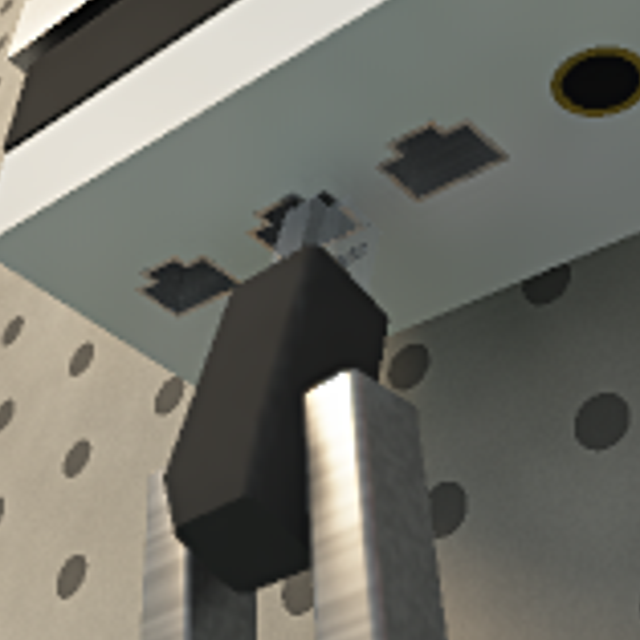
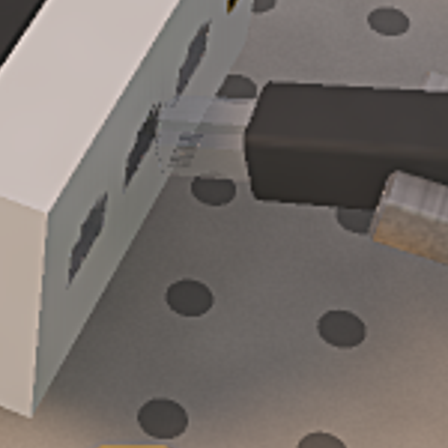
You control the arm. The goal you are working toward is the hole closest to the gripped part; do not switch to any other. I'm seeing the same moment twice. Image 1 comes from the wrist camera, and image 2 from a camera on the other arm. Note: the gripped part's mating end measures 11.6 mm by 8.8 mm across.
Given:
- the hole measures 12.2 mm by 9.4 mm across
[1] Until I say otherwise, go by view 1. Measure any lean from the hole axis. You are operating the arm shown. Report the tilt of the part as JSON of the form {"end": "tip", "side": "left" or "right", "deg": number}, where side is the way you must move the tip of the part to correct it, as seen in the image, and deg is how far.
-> {"end": "tip", "side": "left", "deg": 8}
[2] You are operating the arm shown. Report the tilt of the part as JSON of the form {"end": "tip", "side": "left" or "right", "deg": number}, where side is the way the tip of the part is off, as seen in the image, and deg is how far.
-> {"end": "tip", "side": "right", "deg": 8}
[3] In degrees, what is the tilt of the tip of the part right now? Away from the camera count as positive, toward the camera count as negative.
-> +15°
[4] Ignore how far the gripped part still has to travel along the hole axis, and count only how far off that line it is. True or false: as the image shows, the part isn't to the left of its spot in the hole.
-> True
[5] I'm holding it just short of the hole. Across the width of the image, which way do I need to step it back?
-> To the left.
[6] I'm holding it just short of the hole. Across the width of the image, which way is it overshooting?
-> To the right.
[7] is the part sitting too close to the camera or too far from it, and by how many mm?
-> too close to the camera, 3.0 mm
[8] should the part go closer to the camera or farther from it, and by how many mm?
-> farther from the camera, 3.0 mm
